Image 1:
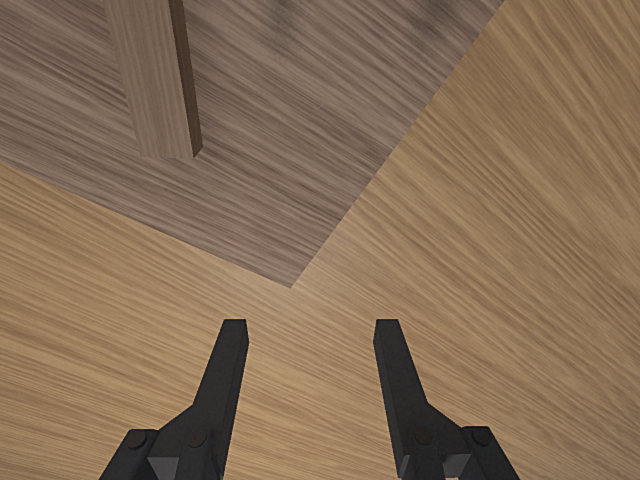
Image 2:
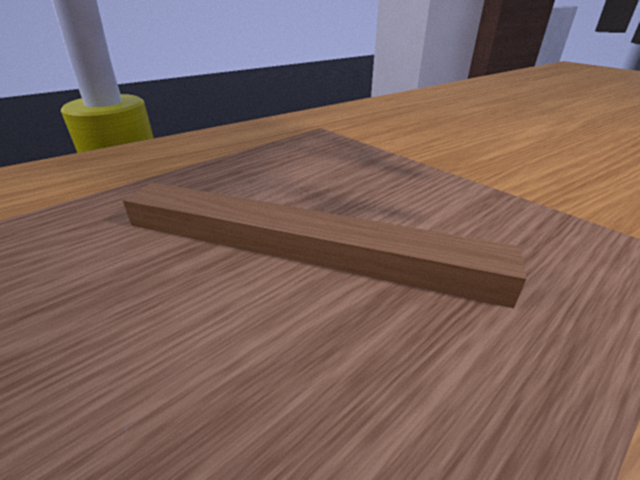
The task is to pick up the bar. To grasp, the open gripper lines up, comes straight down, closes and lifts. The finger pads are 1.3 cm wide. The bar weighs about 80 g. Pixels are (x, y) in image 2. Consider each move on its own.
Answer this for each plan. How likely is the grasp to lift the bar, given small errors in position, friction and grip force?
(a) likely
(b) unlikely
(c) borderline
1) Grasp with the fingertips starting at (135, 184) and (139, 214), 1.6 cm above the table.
b
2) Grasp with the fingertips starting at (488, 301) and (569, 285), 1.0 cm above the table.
b
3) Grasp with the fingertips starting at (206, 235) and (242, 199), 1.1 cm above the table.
a
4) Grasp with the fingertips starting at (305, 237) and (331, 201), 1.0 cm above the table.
b
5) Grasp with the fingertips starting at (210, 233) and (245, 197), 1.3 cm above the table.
a
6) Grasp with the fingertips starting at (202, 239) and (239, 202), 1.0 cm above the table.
a
